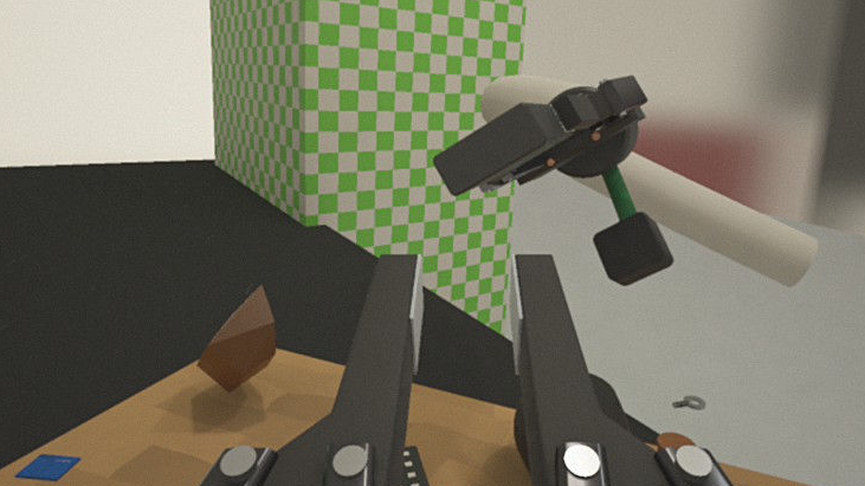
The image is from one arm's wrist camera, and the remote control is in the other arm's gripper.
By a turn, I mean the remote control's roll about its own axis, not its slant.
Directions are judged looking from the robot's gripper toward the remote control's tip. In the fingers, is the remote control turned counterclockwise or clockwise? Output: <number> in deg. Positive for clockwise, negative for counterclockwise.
0
